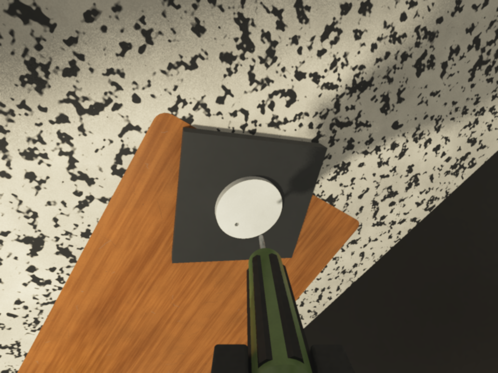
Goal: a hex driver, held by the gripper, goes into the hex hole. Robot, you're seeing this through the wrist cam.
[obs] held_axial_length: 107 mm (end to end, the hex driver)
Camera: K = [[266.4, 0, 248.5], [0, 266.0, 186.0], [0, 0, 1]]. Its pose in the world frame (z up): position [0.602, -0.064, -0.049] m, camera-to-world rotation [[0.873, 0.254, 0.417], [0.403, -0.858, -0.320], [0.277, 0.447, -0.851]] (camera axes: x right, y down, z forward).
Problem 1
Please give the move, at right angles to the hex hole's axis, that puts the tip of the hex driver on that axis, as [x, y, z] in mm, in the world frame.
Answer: [-1.0, -16.1, 0.0]
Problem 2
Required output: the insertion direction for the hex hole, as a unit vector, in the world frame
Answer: [0.00, 0.00, -1.00]
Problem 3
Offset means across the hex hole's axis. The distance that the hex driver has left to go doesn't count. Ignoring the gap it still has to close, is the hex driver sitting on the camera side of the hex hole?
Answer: Yes
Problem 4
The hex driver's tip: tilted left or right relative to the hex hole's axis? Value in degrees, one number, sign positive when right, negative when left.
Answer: 9
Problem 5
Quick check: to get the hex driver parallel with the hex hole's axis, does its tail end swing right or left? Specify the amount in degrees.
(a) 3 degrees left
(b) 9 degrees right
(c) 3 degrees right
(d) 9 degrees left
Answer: b
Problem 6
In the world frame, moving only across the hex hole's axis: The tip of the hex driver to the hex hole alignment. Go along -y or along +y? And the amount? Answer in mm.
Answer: 16 mm -y
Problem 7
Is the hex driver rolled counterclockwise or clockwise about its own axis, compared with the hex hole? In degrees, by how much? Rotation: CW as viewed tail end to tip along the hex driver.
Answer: Hard to tell from this view: probably between 40 degrees clockwise and 34 degrees counterclockwise. I'd look again from closer, or from another side.
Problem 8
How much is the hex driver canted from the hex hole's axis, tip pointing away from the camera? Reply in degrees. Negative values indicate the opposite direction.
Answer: 19
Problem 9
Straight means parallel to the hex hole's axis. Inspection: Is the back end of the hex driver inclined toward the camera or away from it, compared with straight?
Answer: The back end is inclined 19° toward the camera.
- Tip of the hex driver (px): [261, 236]
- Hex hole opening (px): [236, 224]
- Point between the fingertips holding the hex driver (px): [278, 355]
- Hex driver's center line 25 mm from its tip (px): [263, 254]
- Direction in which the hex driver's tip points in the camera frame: [-0.02, -0.22, 0.98]
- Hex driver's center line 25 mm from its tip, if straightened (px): [274, 263]
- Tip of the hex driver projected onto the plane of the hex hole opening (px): [246, 207]
